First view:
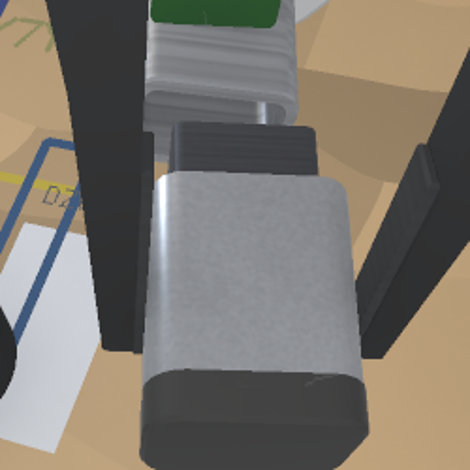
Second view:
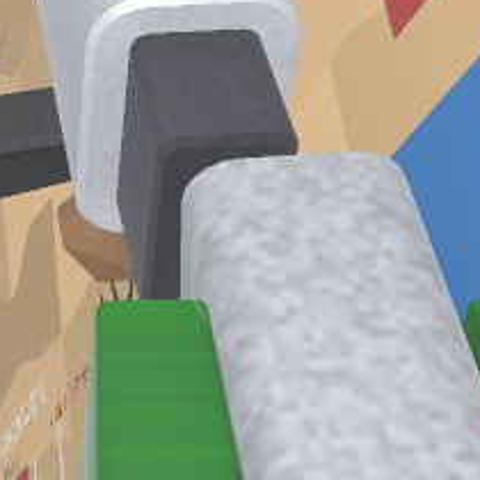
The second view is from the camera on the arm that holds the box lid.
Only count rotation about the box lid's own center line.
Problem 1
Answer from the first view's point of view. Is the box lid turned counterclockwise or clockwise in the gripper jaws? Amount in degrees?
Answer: 5 degrees clockwise
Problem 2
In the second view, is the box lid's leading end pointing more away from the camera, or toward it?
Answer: away
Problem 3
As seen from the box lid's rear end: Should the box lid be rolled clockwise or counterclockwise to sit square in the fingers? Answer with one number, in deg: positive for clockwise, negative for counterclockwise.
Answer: +5
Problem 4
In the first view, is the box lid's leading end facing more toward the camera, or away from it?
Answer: toward
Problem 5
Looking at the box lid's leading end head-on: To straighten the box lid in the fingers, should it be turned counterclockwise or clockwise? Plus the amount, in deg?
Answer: 5 degrees counterclockwise
